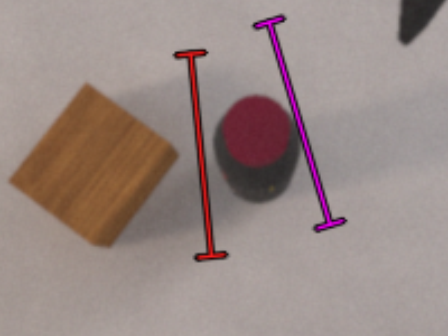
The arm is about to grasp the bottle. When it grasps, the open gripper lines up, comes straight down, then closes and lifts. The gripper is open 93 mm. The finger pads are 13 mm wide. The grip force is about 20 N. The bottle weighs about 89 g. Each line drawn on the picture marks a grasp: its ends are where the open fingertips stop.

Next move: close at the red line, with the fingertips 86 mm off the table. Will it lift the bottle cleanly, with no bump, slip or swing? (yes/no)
no
